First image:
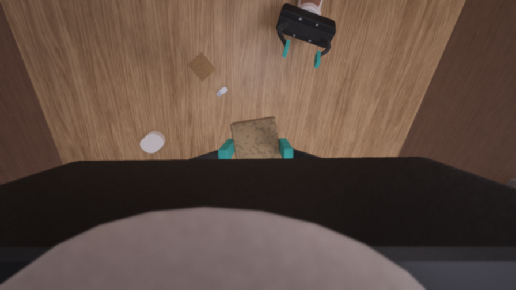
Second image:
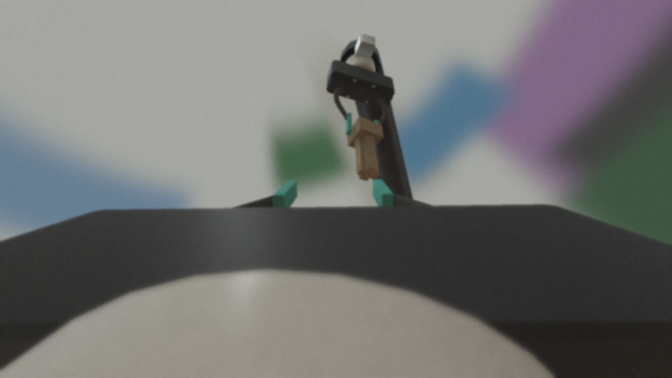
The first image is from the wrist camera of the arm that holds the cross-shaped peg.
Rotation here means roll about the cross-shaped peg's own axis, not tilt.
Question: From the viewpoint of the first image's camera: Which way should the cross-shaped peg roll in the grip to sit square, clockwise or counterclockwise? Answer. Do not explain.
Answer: Clockwise
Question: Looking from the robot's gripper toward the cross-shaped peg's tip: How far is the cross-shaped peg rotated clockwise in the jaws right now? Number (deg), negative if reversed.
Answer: -7
